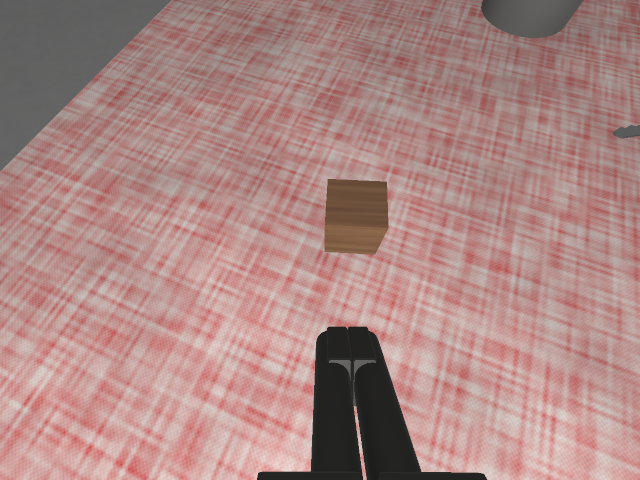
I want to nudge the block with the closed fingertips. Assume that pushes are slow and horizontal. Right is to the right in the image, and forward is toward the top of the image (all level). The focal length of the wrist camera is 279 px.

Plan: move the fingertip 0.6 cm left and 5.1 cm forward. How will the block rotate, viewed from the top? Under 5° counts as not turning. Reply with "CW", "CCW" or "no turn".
CW

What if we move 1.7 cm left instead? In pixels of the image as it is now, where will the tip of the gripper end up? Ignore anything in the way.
[306, 347]

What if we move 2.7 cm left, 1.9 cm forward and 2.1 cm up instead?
[280, 294]

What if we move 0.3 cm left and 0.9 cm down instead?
[338, 347]
